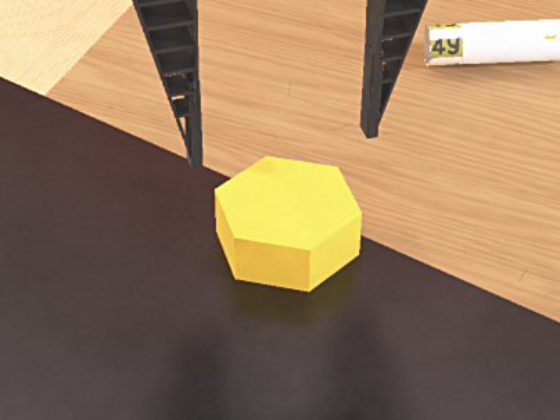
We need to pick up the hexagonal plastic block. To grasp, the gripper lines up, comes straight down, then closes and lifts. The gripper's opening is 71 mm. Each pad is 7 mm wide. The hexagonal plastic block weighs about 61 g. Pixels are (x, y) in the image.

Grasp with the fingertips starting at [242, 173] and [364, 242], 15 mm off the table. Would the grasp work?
Yes
